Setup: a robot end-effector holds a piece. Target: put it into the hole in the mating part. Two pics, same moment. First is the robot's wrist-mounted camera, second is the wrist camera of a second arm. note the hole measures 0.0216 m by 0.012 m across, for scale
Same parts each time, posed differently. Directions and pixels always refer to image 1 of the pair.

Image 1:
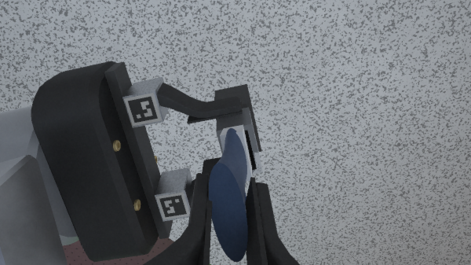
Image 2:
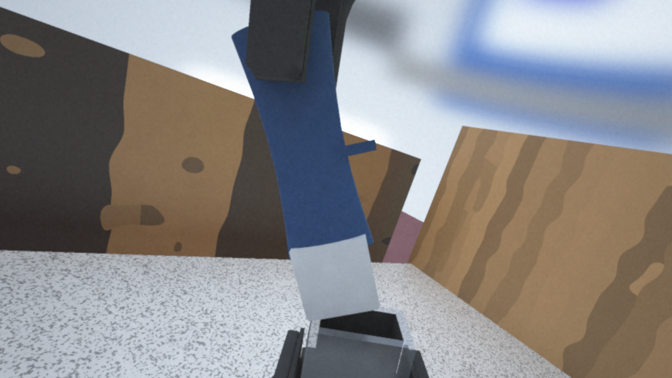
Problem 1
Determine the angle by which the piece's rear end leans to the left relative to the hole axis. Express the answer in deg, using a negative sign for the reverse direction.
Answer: +3
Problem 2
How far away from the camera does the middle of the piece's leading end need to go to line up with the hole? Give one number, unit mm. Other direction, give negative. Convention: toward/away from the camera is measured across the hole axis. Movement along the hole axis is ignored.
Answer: +5
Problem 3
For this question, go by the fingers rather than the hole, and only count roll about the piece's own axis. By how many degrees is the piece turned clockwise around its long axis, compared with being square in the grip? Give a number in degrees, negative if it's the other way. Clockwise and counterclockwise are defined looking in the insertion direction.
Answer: -21
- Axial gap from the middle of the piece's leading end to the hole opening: 3 mm

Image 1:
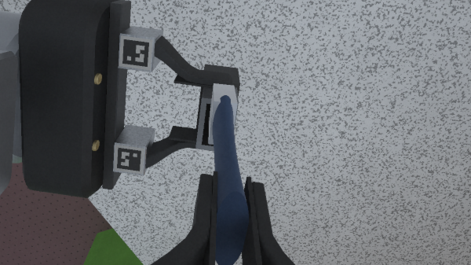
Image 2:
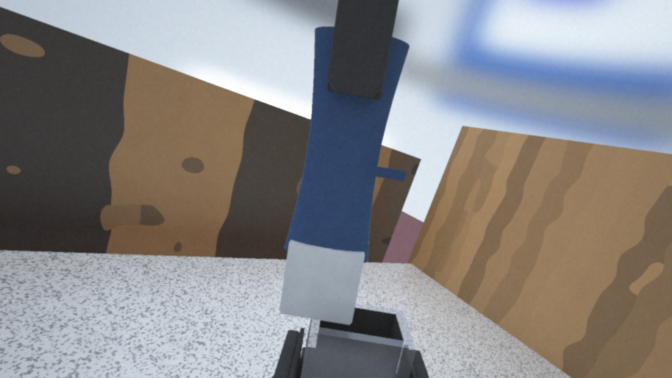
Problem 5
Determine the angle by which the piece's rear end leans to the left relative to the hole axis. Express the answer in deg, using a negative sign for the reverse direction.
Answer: -2
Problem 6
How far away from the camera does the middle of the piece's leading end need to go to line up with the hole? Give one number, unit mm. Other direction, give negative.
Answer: +12
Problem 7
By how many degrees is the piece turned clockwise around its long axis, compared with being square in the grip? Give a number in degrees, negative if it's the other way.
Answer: -3
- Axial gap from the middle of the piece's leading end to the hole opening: 0 mm
